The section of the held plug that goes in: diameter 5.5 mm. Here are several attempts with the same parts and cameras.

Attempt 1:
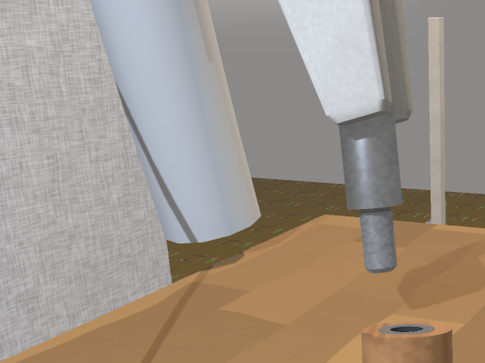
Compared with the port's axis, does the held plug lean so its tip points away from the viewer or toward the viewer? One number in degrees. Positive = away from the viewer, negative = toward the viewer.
+3.0
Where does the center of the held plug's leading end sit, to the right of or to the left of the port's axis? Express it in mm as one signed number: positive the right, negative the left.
-4.0
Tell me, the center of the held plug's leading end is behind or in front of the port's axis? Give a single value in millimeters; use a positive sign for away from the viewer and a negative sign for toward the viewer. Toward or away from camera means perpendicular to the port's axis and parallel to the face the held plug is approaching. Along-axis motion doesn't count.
-1.4
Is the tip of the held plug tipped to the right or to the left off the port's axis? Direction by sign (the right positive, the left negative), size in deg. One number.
+3.8
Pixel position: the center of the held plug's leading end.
x=381, y=271
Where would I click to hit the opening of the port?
x=406, y=329

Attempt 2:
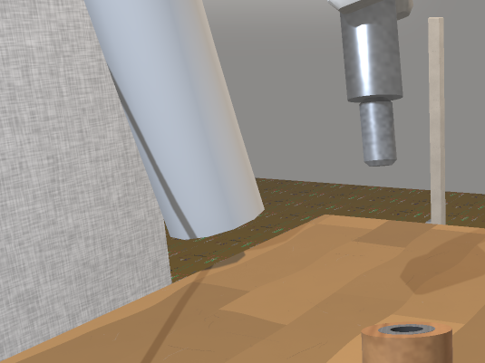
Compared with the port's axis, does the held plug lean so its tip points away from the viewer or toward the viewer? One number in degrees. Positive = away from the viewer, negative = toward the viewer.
-0.9
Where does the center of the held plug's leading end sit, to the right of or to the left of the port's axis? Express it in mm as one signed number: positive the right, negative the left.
-3.6
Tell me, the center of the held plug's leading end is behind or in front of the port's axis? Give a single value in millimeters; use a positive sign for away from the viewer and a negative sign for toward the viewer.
-1.2
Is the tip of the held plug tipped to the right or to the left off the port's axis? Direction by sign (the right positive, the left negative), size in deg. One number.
+3.1
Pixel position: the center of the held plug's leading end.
x=380, y=165
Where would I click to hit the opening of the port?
x=406, y=329

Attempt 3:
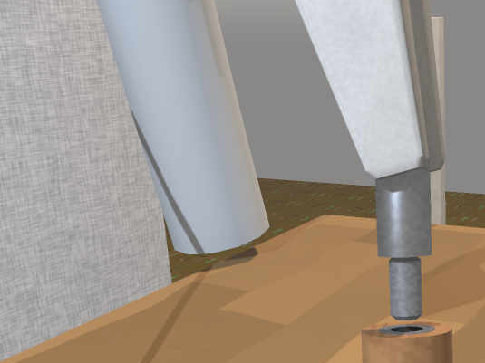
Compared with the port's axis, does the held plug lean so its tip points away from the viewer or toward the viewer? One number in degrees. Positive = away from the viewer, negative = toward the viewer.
0.0
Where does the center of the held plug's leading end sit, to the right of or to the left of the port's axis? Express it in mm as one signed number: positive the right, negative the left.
0.0
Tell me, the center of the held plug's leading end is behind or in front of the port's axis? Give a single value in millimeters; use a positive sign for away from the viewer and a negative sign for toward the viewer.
0.0
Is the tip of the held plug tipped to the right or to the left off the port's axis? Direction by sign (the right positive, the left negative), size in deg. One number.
0.0
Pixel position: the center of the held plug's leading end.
x=406, y=318
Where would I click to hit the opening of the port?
x=406, y=329

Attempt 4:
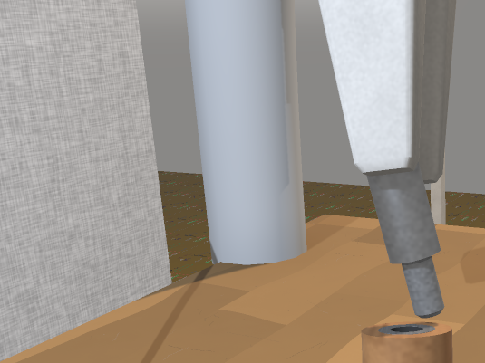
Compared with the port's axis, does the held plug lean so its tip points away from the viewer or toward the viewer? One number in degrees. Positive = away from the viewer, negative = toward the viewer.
+6.0
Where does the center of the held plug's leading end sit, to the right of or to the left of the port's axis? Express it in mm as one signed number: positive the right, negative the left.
+4.3
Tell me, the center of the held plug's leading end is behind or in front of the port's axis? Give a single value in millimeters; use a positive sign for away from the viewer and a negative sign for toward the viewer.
+5.0
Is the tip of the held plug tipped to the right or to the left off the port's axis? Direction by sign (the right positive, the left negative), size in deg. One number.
+12.9
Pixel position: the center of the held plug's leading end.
x=430, y=314
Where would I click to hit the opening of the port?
x=406, y=329

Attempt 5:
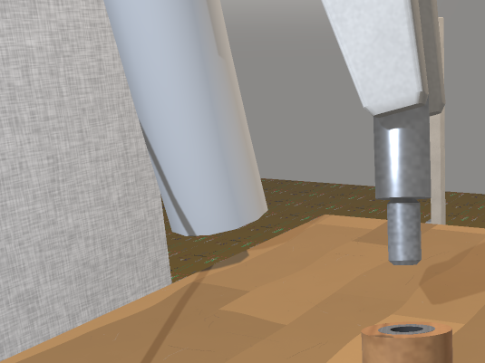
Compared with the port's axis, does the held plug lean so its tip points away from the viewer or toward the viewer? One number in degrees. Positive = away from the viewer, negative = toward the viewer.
-3.4
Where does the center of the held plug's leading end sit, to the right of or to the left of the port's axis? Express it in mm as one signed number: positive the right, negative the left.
0.0
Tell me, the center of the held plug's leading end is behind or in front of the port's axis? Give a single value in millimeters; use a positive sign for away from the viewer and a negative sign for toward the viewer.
-3.7
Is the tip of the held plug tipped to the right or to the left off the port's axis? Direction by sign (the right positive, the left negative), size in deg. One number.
-0.1
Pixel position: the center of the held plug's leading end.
x=405, y=264
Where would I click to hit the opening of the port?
x=406, y=329

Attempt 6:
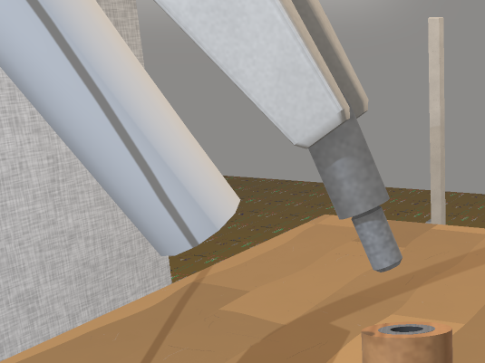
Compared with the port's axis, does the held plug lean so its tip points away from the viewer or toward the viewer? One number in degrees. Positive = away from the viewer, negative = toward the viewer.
+6.9
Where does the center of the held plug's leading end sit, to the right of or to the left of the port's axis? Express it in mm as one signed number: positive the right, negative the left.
-2.6
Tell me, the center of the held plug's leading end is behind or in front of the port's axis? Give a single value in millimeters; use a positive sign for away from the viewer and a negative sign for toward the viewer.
+0.5
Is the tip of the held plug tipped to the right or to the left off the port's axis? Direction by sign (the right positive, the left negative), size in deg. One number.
+20.9
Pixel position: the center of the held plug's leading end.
x=389, y=267
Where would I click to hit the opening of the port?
x=406, y=329

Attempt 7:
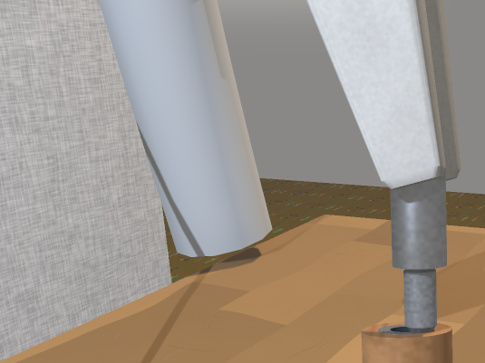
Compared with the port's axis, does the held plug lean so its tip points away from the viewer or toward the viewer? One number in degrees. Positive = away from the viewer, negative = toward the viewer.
+2.2
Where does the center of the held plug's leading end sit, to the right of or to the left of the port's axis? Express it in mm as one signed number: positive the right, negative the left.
+2.5
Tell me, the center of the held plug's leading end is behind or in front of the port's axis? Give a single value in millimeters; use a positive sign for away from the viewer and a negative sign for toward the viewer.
-1.9
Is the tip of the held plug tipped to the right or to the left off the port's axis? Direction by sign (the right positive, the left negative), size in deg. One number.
-0.2
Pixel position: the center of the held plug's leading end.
x=421, y=329
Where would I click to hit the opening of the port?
x=406, y=329

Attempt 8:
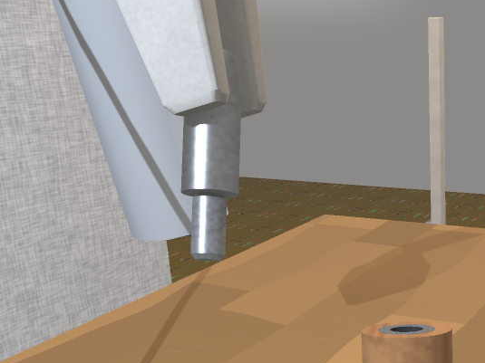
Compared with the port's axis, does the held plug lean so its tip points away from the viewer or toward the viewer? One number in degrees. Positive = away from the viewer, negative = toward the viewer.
-10.4
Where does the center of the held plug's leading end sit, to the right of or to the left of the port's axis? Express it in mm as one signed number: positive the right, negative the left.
-32.6
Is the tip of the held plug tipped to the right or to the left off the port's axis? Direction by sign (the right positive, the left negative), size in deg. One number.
-3.7
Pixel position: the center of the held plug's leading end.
x=207, y=259
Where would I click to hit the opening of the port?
x=406, y=329
